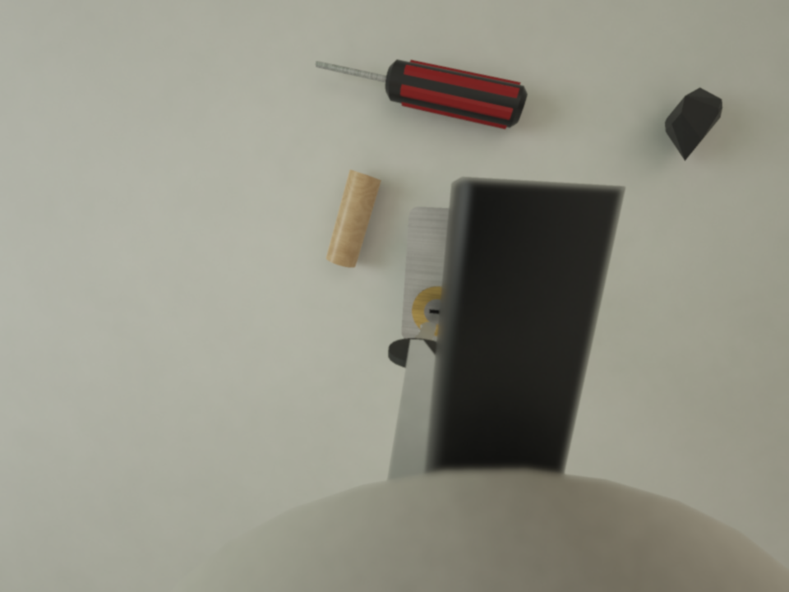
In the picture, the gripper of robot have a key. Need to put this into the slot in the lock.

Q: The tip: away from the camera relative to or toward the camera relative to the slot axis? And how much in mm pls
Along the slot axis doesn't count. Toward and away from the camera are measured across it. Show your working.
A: Tip at (428, 323), slot at (437, 311)
Gap along the axis ≈ 5.7 mm
Pushed straight in, it lands at (429, 320)
Its miss has a component of 10.4 px away from the camera
Scale that way ≈ 1.73 px/mm
Offset = 10.4 / 1.73 = 6.0 mm
=> 6.0 mm away

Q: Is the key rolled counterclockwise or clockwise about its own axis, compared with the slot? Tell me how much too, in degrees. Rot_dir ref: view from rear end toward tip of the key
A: 0 degrees
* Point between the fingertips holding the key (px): (415, 352)
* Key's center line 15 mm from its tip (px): (425, 333)
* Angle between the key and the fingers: 11 degrees
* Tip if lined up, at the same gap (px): (436, 314)
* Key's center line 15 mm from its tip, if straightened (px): (425, 333)
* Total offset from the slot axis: 6.5 mm
